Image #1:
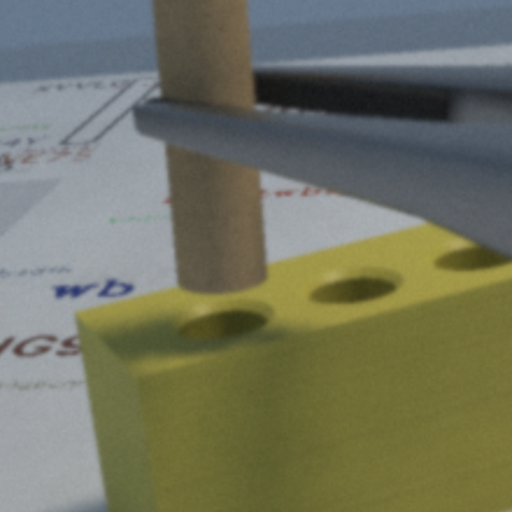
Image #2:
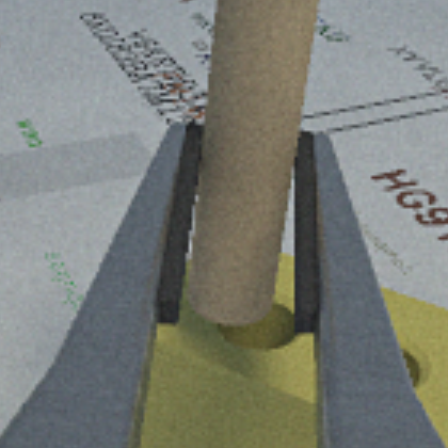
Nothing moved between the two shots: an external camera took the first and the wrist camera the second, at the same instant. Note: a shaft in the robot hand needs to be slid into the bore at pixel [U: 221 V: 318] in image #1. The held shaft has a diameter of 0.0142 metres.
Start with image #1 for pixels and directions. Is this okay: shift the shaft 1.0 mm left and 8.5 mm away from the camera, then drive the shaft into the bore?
Not yet. Tilt the shaft's upper end 3° left, pivoting on its leading end. Then make that move, and slide it straight in.
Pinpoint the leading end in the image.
[222, 279]
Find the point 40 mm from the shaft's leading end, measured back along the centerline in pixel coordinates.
[201, 25]
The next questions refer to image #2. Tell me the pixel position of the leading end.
[230, 296]
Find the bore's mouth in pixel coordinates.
[258, 317]
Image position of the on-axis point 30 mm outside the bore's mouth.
[270, 172]
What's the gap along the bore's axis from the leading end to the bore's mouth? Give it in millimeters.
9.6 mm
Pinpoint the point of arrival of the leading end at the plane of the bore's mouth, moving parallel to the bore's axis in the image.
[227, 340]
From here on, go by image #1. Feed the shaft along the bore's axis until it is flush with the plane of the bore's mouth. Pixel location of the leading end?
[230, 336]
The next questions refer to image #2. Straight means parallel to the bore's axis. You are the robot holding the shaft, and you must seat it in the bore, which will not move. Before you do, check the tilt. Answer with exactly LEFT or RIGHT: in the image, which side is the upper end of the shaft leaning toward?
RIGHT
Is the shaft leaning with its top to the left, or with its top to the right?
Top to the right
